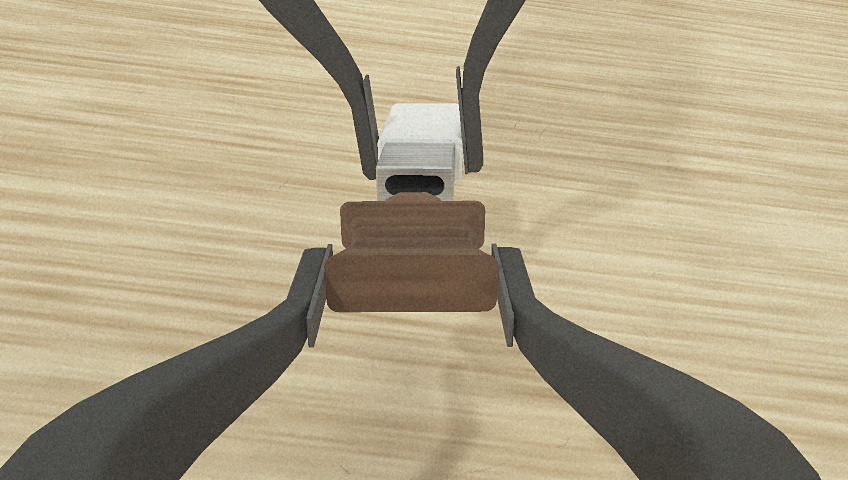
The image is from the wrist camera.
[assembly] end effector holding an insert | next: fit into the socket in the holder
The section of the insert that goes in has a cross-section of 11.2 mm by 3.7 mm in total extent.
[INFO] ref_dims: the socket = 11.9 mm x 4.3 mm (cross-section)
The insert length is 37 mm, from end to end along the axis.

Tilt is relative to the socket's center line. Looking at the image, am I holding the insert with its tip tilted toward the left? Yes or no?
Yes
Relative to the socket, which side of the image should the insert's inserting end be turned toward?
Right
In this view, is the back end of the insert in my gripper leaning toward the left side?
No
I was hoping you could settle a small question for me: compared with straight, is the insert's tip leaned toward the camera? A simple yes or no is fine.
No
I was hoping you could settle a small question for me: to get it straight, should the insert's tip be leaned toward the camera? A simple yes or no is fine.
Yes
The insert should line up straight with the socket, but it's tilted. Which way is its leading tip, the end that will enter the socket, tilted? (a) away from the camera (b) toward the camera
a
